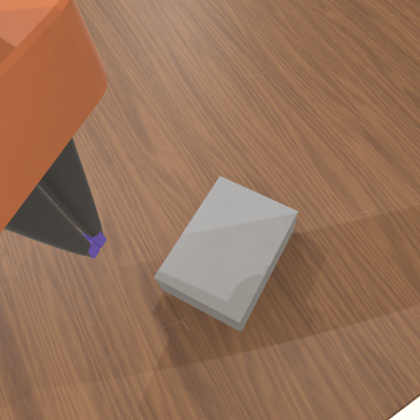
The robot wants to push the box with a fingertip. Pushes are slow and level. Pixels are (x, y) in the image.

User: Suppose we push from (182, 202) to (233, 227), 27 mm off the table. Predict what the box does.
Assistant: It slides, and turns clockwise by about 15° (seen from above).
